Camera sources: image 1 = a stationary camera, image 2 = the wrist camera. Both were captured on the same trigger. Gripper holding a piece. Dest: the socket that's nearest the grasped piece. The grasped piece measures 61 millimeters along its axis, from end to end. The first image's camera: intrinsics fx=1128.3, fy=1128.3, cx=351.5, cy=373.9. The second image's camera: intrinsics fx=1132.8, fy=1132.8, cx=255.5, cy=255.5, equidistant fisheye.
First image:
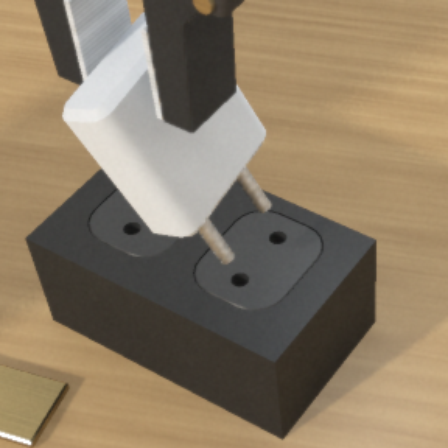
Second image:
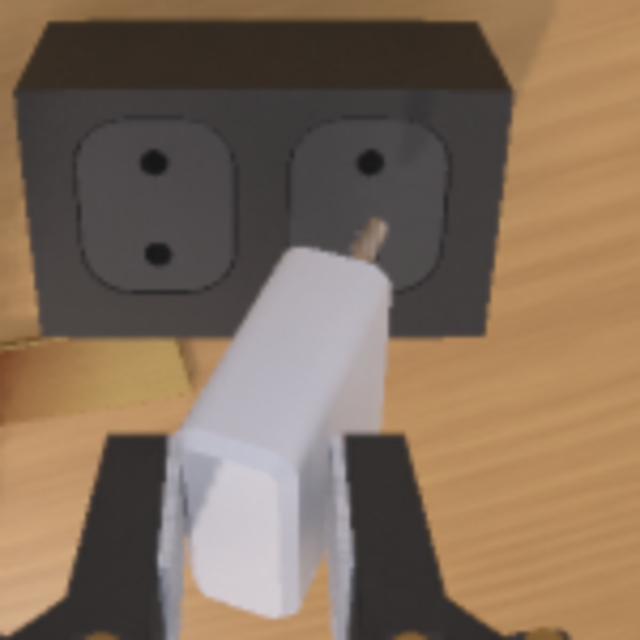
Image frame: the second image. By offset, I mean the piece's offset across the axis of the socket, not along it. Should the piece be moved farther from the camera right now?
No

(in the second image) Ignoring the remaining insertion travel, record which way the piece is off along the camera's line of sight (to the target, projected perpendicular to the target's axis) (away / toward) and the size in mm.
Away, 4.0 mm

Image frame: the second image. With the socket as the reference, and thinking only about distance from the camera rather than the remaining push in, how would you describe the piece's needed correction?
Closer to the camera

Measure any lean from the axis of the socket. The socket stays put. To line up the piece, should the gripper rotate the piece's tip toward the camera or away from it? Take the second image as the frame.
Rotate the tip 5.2° away from the camera.

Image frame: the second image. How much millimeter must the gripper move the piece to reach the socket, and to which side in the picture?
0.7 mm to the right

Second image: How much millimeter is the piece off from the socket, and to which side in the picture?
0.7 mm to the left

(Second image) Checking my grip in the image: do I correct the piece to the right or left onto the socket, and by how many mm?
Right, 0.7 mm

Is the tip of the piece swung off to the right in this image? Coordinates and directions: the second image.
Yes.
